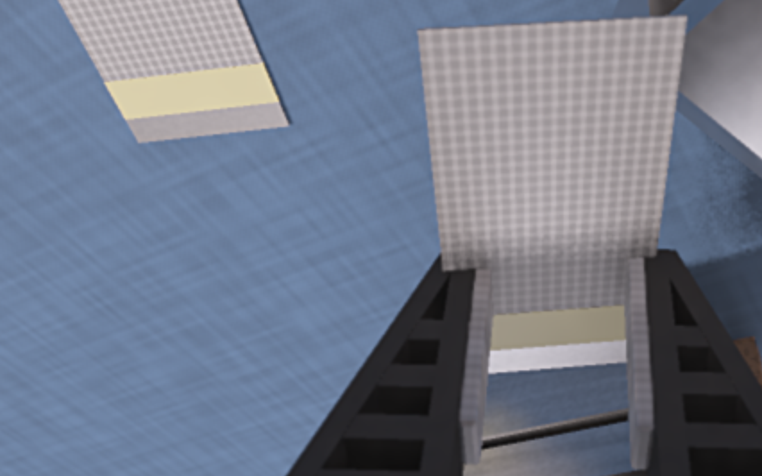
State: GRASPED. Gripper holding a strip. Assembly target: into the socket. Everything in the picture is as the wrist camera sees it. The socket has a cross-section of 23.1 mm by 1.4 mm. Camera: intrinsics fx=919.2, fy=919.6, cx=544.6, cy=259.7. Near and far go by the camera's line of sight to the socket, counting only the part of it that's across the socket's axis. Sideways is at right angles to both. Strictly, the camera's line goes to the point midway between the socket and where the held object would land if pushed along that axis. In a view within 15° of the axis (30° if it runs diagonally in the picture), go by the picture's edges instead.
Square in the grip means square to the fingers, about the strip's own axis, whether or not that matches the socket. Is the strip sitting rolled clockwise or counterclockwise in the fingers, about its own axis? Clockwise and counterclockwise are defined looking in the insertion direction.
counterclockwise
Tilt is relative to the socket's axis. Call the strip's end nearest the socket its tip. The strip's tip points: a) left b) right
a
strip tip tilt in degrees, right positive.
-18
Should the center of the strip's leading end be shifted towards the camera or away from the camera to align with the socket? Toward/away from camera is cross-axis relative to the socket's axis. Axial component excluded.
away
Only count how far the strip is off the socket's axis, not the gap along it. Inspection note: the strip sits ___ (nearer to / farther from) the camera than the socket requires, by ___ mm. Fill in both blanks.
Nearer to, 2.7 mm
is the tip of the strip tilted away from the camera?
yes
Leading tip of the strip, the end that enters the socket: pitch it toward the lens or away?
Toward the lens
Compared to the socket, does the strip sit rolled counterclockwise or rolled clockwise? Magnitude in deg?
counterclockwise, 8°
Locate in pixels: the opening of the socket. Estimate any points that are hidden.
(554, 429)
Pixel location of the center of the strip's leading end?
(549, 366)
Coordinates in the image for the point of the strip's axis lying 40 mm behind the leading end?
(553, 76)
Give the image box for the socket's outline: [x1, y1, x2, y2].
[471, 407, 641, 450]
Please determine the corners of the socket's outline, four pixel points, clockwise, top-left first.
(472, 440), (641, 407), (641, 416), (471, 450)
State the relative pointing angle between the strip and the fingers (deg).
90°
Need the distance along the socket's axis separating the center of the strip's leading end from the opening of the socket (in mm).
13.1 mm
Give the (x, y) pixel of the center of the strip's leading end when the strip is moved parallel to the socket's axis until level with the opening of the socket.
(585, 429)
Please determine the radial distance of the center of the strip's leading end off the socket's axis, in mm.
4.3 mm
